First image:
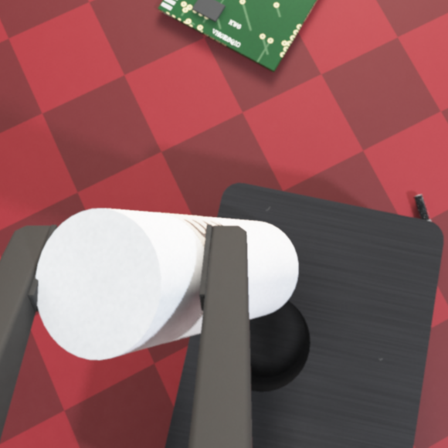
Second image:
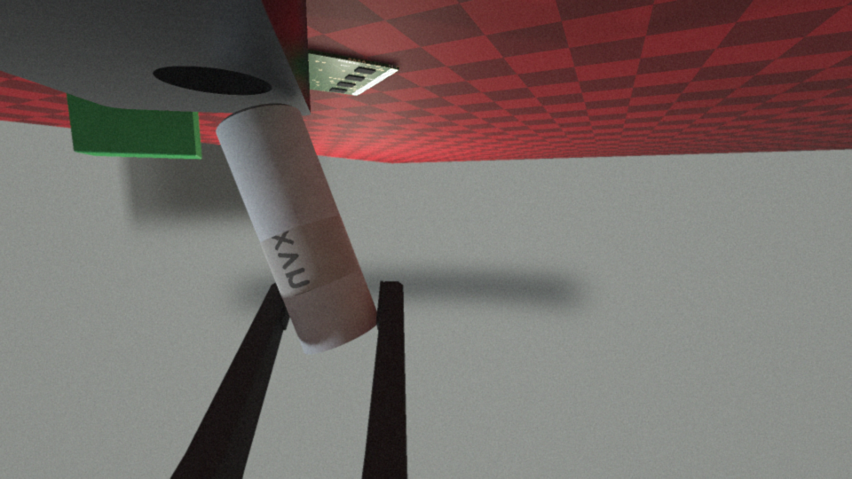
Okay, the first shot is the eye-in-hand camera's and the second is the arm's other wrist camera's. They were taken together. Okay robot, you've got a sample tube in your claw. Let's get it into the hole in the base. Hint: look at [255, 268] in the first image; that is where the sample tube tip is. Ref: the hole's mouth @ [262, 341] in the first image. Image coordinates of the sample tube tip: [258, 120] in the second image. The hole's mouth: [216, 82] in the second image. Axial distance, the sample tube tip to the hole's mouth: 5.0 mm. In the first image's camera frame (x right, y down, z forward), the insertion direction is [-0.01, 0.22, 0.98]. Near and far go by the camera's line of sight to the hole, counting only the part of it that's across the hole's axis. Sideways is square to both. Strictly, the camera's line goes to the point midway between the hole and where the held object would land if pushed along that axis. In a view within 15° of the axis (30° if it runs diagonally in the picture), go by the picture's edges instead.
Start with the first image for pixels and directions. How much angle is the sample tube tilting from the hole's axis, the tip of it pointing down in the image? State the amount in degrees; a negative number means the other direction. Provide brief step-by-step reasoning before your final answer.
Tip at [255, 268]
50 mm back along its center line: [139, 278]
If it were straight, that would be at [245, 254]
The difference has a component of 23.6 px down in the image
At about 6.28 px/mm, that's 23.6 / 6.28 = 3.8 mm
Its rear end leans asin(3.8 / 50) = 4° that way, so its tip points up in the image
Answer: -4
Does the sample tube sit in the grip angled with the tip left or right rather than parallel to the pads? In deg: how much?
20° right
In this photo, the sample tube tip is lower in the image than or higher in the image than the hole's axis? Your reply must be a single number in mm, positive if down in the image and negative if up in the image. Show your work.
Tip at [255, 268], hole at [262, 341]
Gap along the axis ≈ 5.0 mm
Pushed straight in, it lands at [256, 269]
Its miss has a component of 72.7 px up in the image
Scale that way ≈ 4.29 px/mm
Offset = 72.7 / 4.29 = 16.9 mm
Answer: -16.9
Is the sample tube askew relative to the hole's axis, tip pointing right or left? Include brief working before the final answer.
Tip at [255, 268]
50 mm back along its center line: [139, 278]
If it were straight, that would be at [245, 254]
The difference has a component of 107.5 px left
At about 6.2 px/mm, that's 107.5 / 6.2 = 17.3 mm
Its rear end leans asin(17.3 / 50) = 20° that way, so its tip points right
Answer: right
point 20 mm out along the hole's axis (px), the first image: [260, 348]
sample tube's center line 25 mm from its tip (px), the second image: [293, 208]
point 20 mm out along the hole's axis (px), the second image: [223, 175]
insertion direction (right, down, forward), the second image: [0.00, -0.99, -0.14]
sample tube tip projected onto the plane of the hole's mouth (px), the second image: [257, 100]
